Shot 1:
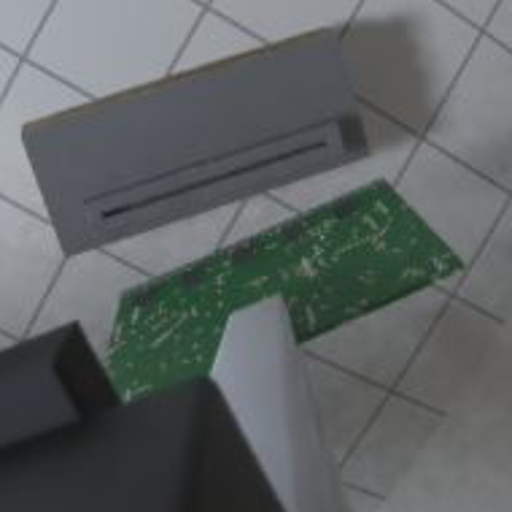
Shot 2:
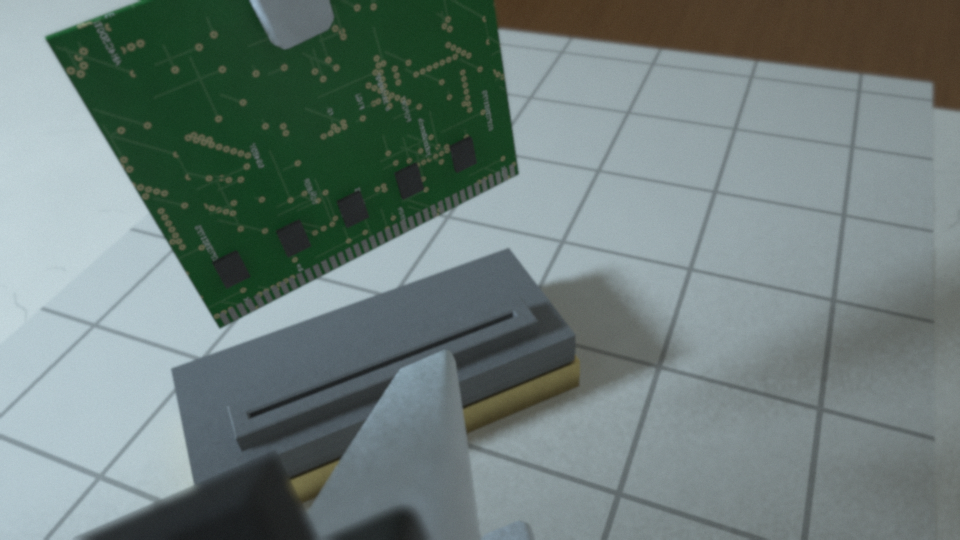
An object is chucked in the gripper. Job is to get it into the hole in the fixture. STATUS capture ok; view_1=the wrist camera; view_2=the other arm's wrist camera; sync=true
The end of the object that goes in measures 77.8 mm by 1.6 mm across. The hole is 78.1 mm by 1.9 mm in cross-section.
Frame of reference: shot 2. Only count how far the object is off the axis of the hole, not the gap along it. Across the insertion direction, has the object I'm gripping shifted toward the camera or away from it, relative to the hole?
It has shifted toward the camera.
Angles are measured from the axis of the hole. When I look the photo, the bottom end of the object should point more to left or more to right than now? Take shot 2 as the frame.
left
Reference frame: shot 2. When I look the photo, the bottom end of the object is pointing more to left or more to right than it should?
right
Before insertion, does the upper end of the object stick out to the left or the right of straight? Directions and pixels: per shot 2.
left
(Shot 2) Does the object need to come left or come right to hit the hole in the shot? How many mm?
Left, 4 mm
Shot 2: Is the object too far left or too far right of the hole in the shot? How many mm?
Right, 4 mm
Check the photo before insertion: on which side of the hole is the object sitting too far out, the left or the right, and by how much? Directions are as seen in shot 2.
The right, 4 mm
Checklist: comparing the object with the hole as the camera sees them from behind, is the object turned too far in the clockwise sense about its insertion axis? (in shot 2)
No
